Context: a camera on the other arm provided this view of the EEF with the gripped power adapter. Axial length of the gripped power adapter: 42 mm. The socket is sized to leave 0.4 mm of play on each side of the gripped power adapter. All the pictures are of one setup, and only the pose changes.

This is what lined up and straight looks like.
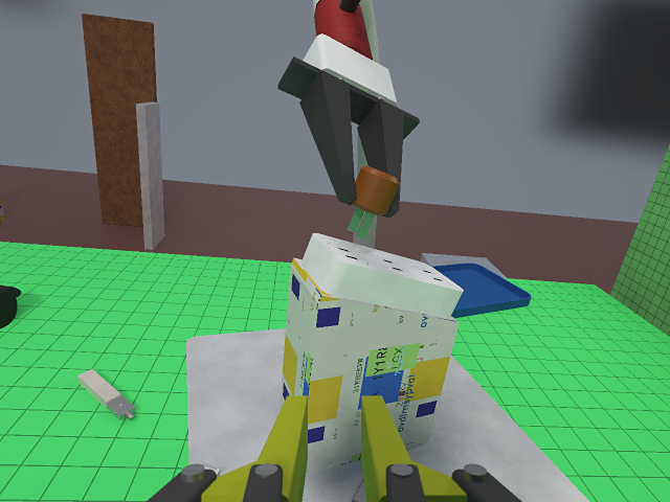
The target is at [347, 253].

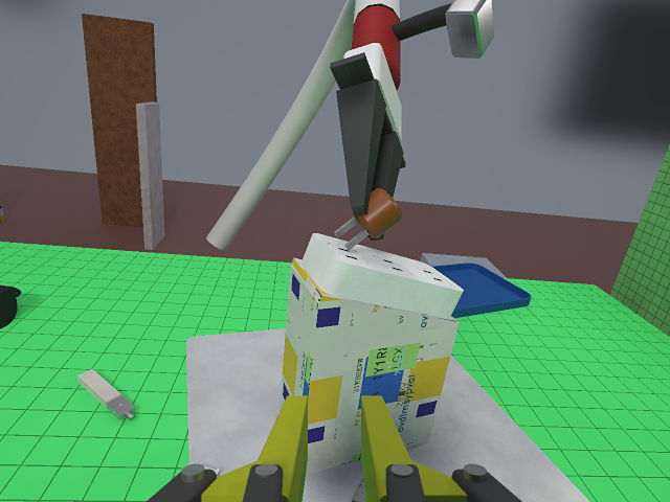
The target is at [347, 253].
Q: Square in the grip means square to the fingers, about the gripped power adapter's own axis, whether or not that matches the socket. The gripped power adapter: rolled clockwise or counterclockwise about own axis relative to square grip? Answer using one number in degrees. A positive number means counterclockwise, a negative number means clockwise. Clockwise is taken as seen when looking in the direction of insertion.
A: +4

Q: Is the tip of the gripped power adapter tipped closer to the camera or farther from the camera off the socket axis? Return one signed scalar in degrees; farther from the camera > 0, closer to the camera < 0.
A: -15

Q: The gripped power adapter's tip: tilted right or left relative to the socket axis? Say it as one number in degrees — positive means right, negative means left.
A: -29
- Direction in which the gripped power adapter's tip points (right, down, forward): [-0.79, 0.62, -0.01]
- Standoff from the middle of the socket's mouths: 4.2 mm

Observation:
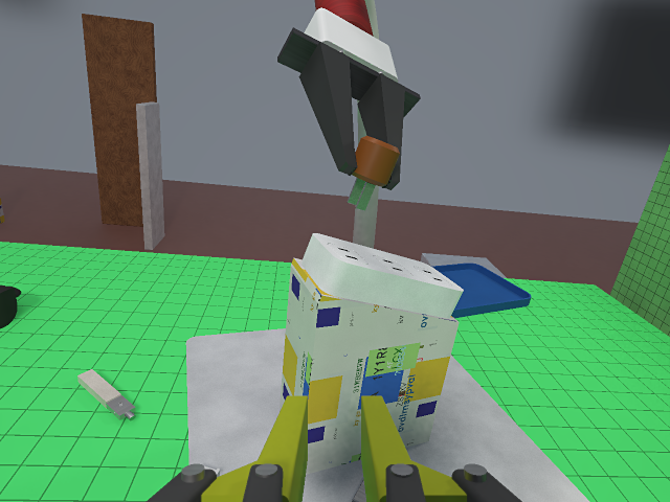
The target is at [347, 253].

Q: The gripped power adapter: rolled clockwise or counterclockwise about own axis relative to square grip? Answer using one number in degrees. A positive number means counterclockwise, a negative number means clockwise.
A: 0

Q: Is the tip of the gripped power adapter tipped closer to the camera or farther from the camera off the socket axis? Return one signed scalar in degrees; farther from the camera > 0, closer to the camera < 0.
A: 0

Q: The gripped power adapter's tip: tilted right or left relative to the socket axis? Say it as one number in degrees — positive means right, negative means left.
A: 0
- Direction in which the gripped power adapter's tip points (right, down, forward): [-0.36, 0.90, 0.24]
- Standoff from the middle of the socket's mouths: 29.1 mm

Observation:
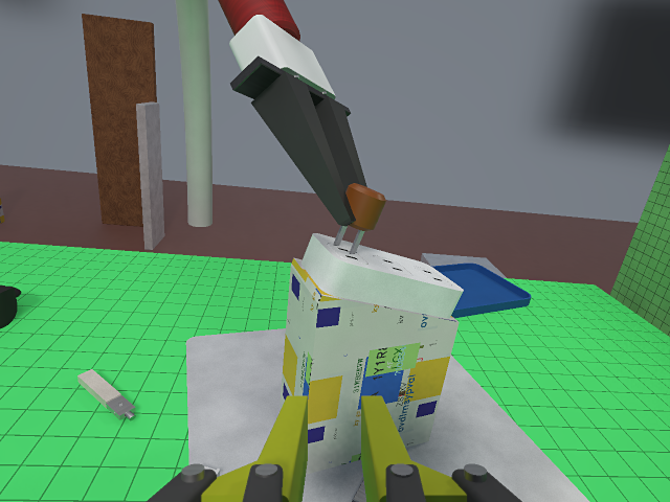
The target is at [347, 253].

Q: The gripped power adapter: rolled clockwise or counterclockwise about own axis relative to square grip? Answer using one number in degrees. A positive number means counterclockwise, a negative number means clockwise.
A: 0

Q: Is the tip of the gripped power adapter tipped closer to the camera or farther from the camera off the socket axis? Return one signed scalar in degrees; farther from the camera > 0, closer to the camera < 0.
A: 0

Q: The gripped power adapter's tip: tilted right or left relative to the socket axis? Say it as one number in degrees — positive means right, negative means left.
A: 0
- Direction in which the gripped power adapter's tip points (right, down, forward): [-0.37, 0.90, 0.24]
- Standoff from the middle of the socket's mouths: 0.1 mm

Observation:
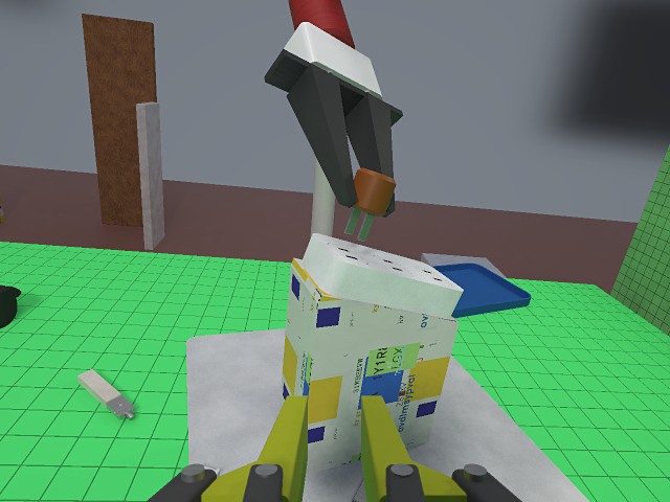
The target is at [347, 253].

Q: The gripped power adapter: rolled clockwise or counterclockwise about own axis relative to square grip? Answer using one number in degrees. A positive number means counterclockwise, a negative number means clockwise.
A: +4

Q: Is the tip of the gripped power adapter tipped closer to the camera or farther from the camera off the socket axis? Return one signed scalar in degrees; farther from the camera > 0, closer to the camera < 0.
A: -4

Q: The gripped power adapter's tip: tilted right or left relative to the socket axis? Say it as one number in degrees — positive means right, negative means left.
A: +2
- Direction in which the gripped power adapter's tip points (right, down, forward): [-0.34, 0.93, 0.17]
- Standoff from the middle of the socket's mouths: 11.4 mm

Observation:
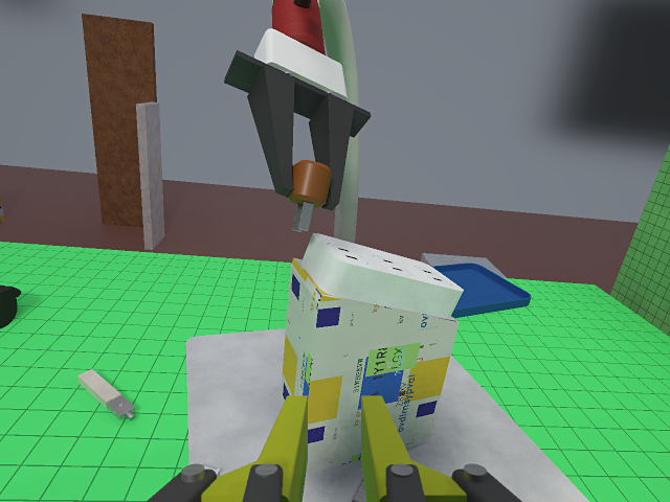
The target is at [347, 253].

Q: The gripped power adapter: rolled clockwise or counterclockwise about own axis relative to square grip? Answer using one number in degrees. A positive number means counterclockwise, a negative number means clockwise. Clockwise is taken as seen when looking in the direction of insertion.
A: -8

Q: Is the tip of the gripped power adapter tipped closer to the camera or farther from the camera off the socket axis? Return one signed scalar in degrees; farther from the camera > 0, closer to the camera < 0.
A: -19

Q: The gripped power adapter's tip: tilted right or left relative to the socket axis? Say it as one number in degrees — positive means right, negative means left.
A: +10
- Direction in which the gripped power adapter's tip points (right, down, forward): [-0.20, 0.98, -0.08]
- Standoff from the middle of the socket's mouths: 3.4 mm

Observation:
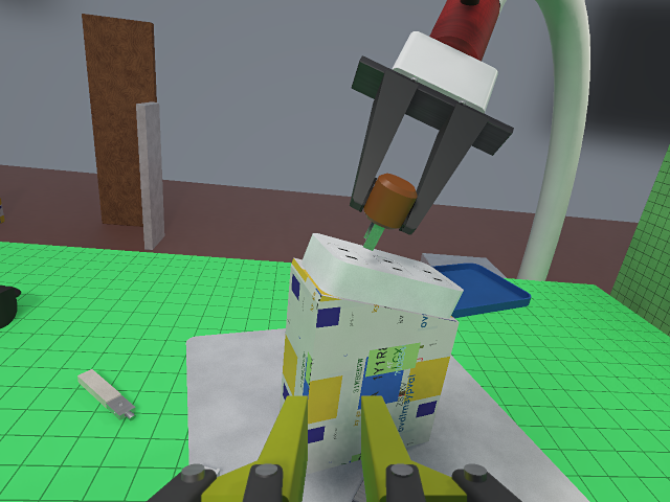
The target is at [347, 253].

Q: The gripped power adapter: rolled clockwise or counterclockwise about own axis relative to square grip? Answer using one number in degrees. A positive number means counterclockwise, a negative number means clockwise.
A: +6

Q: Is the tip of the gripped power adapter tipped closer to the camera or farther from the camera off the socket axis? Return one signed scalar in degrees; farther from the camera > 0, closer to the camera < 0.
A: +13

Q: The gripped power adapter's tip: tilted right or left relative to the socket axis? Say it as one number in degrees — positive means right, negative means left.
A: -4
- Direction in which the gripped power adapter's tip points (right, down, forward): [-0.39, 0.81, 0.45]
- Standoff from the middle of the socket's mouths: 13.3 mm

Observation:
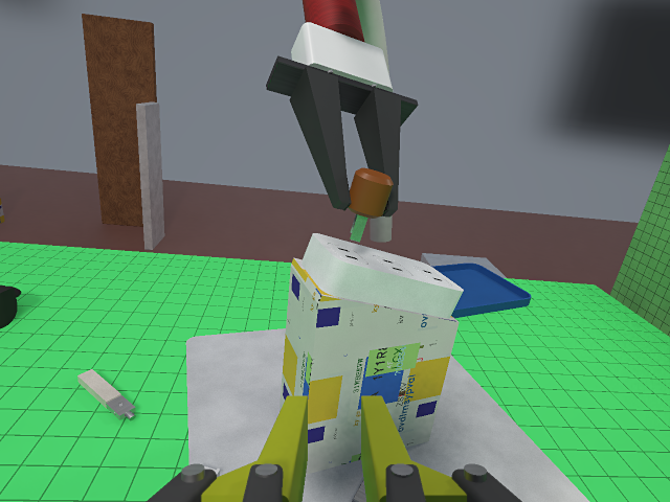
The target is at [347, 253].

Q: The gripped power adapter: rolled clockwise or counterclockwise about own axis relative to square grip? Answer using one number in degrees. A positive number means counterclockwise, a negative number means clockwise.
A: -25

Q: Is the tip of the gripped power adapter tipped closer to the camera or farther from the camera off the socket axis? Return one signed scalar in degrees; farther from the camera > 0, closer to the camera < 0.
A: +8

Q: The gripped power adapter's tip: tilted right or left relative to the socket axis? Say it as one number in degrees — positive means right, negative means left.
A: +4
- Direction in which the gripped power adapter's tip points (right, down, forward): [-0.28, 0.89, 0.36]
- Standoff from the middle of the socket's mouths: 11.4 mm
